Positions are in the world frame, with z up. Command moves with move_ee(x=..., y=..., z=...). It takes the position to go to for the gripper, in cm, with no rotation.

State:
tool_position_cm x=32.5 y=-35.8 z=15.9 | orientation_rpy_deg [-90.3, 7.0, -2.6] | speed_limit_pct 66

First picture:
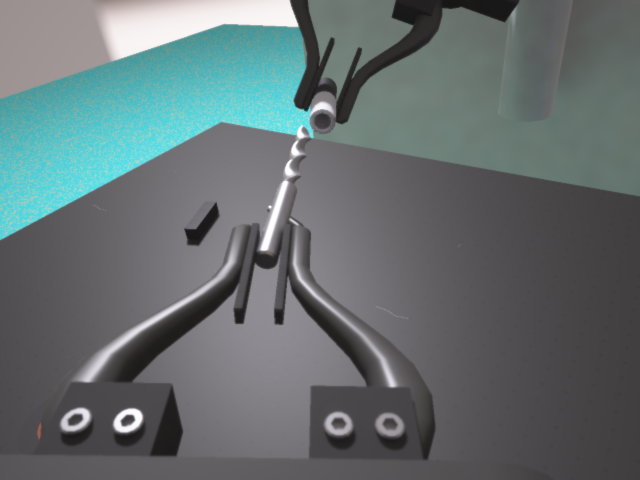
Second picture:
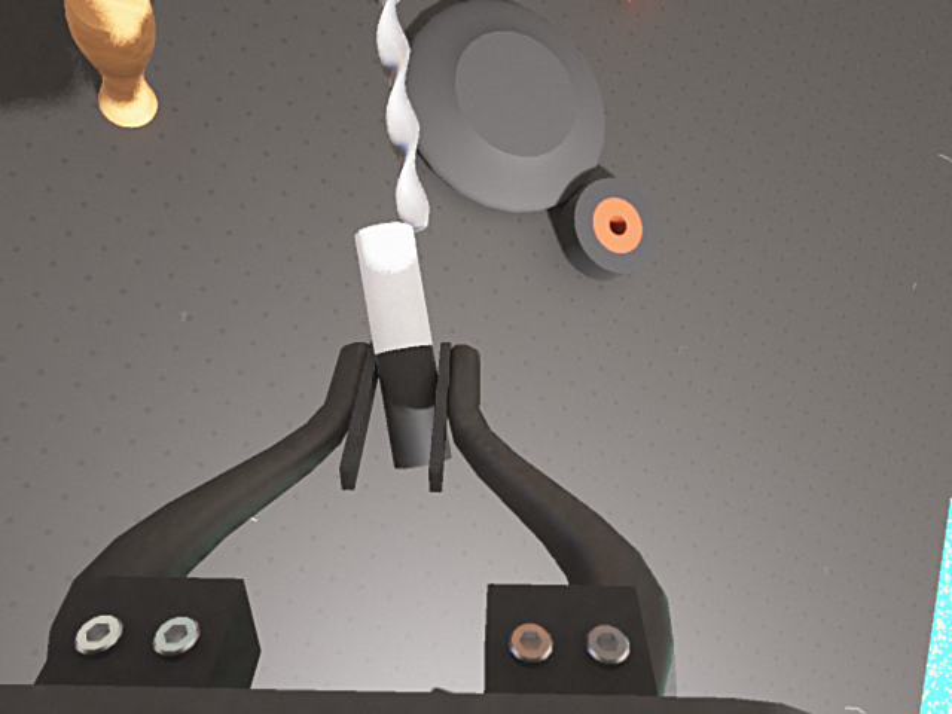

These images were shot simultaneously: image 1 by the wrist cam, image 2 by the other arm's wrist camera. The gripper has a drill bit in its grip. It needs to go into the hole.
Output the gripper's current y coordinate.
-35.8 cm
